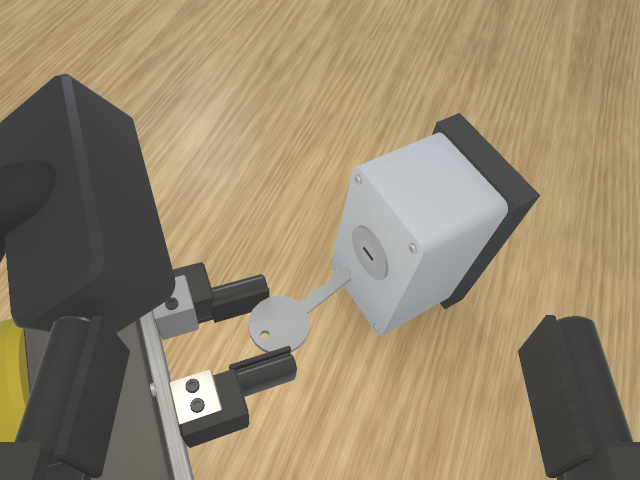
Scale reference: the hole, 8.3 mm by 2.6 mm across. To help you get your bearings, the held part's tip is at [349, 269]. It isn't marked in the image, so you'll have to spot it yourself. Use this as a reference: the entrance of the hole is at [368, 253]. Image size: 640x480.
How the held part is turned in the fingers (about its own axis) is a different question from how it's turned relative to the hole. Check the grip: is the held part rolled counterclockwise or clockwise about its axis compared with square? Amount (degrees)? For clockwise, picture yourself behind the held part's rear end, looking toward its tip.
Unclear from this view: somewhere between 16.0 degrees clockwise and 13.0 degrees counterclockwise. I'd look again from closer, or from another side.

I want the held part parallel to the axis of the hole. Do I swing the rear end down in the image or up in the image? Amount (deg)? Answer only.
10.3 degrees up

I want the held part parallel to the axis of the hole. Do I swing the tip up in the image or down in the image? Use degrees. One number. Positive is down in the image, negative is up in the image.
10.3

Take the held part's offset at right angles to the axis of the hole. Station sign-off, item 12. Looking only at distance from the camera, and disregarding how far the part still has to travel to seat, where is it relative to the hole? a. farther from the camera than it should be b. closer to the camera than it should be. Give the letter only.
a

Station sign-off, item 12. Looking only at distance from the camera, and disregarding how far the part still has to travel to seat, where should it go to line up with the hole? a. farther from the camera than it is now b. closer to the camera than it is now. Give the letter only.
b

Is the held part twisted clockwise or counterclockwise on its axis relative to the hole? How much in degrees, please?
Hard to tell from this view: probably between 20.0 degrees clockwise and 9.0 degrees counterclockwise. A closer look or another angle would help.

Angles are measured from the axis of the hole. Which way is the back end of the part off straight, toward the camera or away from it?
Toward the camera, by 4.0°.

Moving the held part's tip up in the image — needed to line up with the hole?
Yes

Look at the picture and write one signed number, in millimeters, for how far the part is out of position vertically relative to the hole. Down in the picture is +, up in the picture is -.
+3 mm

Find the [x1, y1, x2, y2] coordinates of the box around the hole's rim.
[363, 245, 373, 261]

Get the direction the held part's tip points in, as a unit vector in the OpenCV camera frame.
[0.73, -0.53, 0.42]

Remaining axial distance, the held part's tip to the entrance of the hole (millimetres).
10 mm

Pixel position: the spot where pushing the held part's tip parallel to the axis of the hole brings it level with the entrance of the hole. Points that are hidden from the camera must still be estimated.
[366, 261]

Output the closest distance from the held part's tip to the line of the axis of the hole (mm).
6
